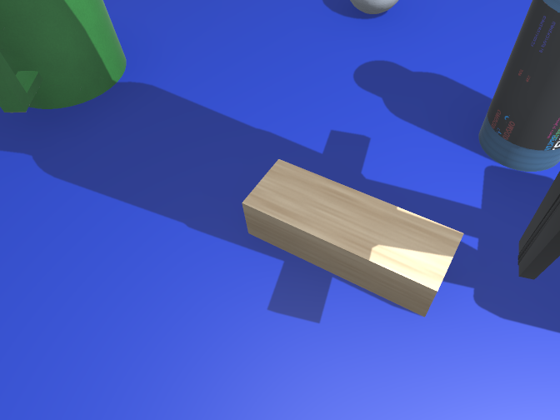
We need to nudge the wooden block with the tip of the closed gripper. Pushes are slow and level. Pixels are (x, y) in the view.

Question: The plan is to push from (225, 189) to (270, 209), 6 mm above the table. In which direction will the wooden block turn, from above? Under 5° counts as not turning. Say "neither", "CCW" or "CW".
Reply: neither
